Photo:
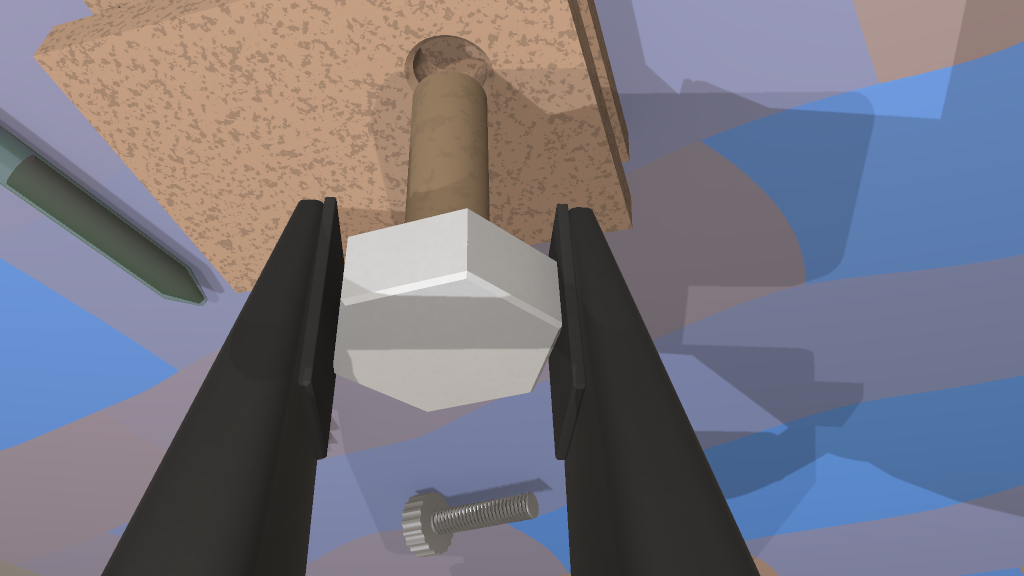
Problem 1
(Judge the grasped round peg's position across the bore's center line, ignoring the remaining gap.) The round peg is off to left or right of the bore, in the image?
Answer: Right

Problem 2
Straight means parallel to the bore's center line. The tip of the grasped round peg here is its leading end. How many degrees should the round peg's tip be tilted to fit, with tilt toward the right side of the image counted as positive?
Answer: 5°

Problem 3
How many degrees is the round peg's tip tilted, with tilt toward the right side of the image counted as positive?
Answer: -5°

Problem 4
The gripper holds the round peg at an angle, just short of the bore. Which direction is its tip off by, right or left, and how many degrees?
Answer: Left, 5 degrees
